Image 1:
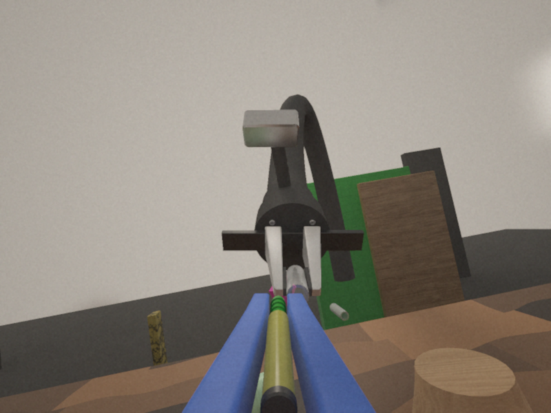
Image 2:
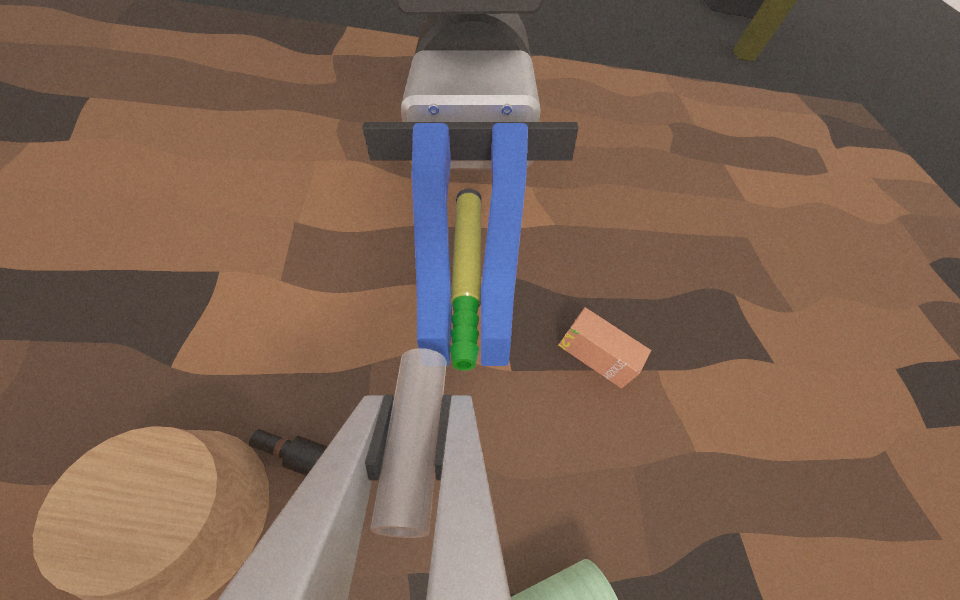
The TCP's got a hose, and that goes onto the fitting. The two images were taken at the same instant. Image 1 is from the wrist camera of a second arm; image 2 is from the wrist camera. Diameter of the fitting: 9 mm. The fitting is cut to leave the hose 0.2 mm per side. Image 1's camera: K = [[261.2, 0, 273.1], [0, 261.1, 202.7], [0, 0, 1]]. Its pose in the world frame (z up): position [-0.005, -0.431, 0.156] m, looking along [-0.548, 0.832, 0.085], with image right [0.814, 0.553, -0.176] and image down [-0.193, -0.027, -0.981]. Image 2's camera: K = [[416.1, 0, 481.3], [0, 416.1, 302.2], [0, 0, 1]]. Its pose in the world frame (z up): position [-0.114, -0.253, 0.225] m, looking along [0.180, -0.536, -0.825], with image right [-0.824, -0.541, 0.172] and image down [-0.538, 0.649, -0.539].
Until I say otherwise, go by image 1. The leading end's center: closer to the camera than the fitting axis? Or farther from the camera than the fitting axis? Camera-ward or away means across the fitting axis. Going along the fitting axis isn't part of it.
Closer
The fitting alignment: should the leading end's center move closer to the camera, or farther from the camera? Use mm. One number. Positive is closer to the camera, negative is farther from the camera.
-2.3
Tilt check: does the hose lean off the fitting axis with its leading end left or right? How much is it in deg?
2.0° left
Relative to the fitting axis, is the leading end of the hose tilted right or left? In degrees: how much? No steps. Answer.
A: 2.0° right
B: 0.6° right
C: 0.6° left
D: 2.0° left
D
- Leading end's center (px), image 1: x=297, y=295
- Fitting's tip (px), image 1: x=278, y=301
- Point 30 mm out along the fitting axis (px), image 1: x=278, y=285
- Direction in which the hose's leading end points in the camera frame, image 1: [-0.05, 0.01, -1.00]
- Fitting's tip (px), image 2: x=463, y=364
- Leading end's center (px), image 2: x=424, y=359
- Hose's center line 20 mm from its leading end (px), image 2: x=414, y=426
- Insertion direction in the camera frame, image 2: [0.00, -0.78, 0.62]
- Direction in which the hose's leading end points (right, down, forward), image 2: [0.04, -0.78, 0.62]
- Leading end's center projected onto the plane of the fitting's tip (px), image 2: x=424, y=358
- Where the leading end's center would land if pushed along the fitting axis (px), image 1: x=297, y=295
